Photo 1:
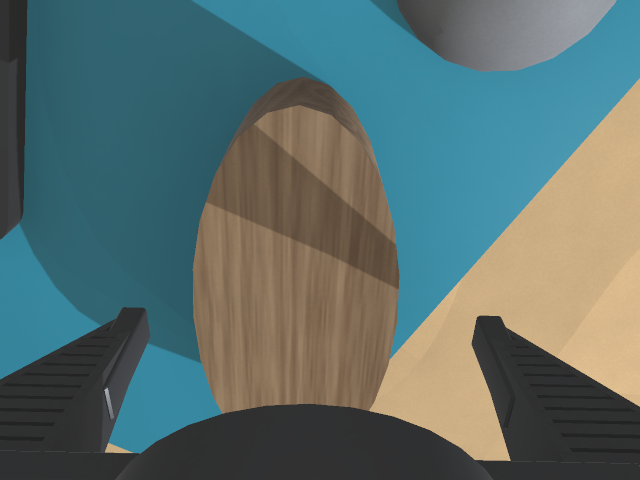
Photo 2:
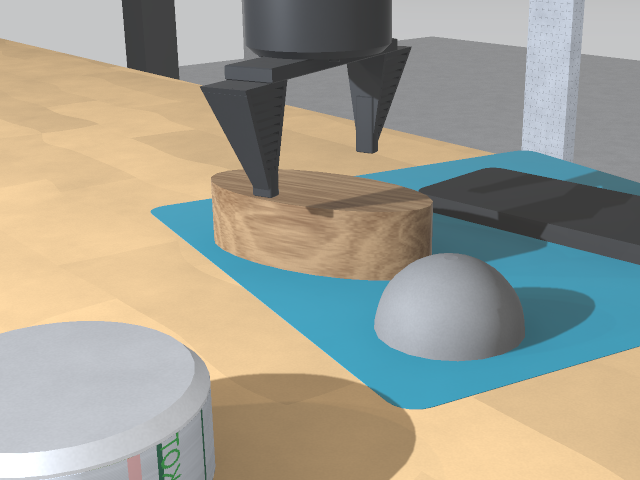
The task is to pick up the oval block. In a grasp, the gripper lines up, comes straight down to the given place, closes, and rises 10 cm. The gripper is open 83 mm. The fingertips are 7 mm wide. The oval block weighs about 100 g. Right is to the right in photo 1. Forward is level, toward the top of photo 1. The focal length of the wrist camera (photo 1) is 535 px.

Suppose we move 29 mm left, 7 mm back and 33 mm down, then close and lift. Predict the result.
A finger hits the oval block on the way in.

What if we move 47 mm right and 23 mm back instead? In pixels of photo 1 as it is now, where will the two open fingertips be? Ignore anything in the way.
(332, 389) and (632, 395)

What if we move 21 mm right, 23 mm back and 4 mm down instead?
(241, 379) and (534, 386)
